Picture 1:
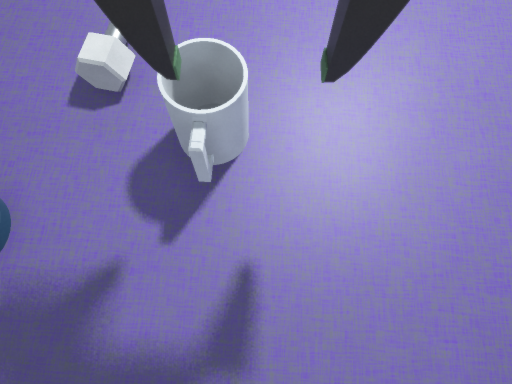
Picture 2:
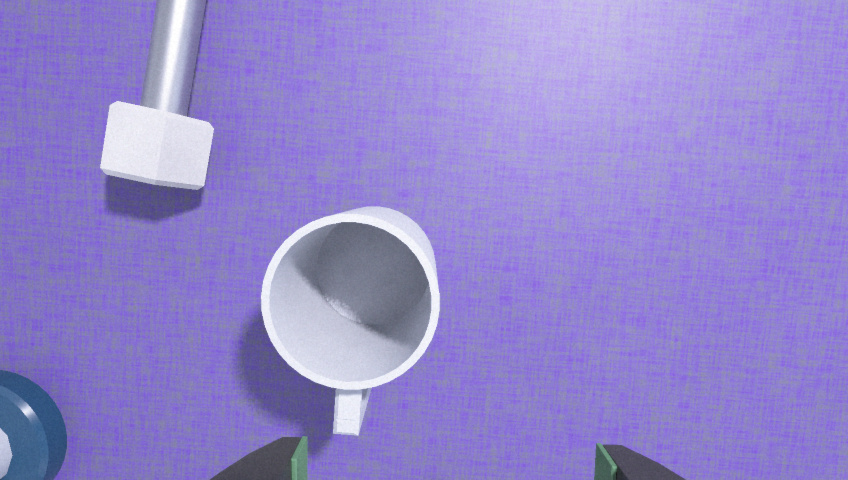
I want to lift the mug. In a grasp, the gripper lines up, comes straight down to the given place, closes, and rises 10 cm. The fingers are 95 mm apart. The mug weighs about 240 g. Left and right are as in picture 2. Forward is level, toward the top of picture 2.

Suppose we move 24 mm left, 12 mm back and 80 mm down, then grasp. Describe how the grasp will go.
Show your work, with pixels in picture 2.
Open fingertips: (296, 399) and (492, 404)
Their height above the table: 81 mm
Way in: clear.
The fingers overlap it by 10 mm from their tips.
Width at the pads: 15 mm
Once gripped, the pads press on it head-on.
Weight: about 240 g
Center of mass: (365, 291), 49 mm horizontally from the middle of where it's gripped
The pads can hold that.
Answer: It's held firmly, and lifts cleanly.

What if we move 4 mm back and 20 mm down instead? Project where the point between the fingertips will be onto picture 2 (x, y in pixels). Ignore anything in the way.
(448, 446)

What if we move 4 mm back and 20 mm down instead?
(448, 445)

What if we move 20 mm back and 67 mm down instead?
(444, 430)

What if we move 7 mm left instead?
(429, 463)

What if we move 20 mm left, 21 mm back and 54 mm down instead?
(400, 445)

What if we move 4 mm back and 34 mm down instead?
(447, 429)

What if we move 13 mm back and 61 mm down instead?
(444, 421)

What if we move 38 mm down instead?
(446, 414)
